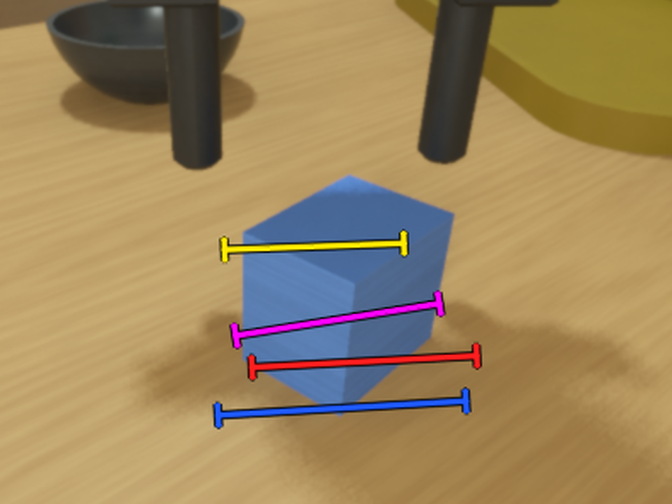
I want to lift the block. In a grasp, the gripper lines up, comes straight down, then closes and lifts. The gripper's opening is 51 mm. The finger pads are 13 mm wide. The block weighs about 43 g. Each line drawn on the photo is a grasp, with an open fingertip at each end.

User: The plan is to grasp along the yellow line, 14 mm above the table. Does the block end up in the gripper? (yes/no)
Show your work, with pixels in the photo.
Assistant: Open fingertips: (224, 249) and (403, 243)
Way in: clear.
The fingers overlap it by 23 mm from their tips.
They only catch its edge, so the first finger pushes it aside.
Answer: no
